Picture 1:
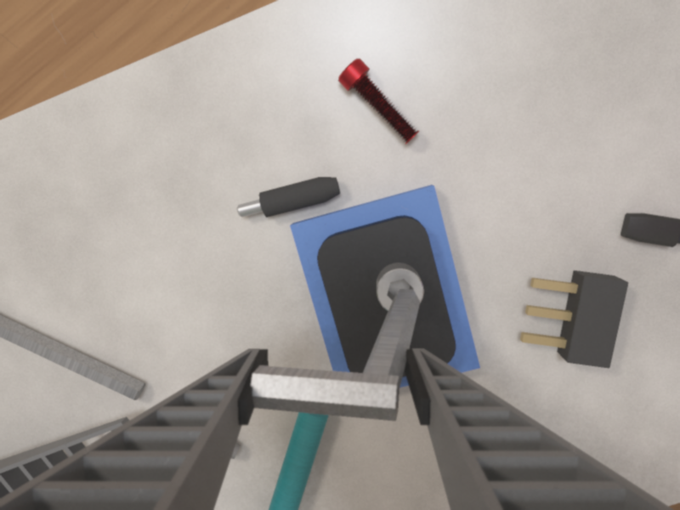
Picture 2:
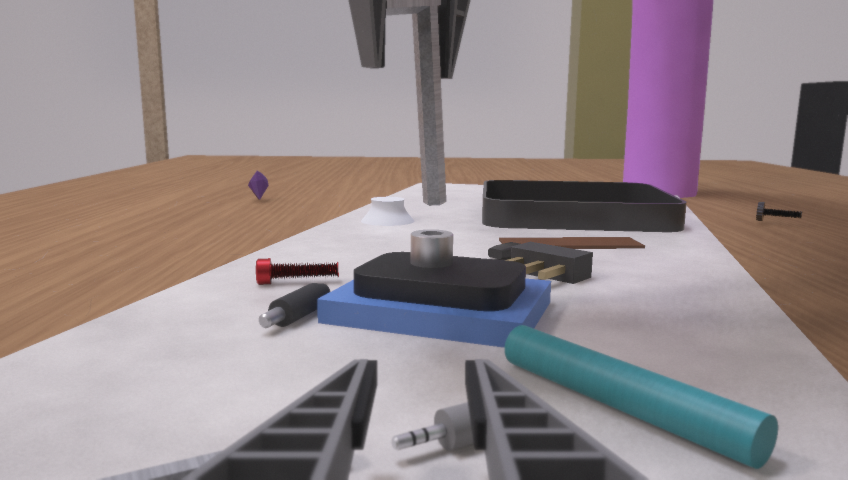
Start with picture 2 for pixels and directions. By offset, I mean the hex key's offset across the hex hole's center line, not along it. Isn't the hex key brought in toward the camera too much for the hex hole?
No
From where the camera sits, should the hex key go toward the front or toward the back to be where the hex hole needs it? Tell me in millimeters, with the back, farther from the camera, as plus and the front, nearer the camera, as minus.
-1 mm
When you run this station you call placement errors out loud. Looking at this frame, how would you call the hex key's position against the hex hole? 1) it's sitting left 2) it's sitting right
2
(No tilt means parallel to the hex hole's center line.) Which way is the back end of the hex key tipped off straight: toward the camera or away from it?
The back end is tipped toward the camera.
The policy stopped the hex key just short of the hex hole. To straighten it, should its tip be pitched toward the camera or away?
Its tip should be pitched toward the camera.
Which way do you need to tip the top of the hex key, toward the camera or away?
away
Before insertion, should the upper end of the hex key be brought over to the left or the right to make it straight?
right
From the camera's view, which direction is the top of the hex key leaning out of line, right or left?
Left
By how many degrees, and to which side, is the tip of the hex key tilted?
4° to the right
